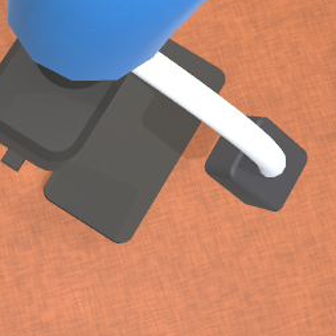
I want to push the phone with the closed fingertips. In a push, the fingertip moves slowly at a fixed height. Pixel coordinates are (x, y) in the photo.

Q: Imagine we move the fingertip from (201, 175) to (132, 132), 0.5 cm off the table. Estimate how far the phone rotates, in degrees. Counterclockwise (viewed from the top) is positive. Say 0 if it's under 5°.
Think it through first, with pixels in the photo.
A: In the photo, it goes mostly left.
The center of mass is at (135, 134).
The push's line passes through the center of mass.
Pushing left, through the center of mass, slides it with almost no turn.
Answer: 0
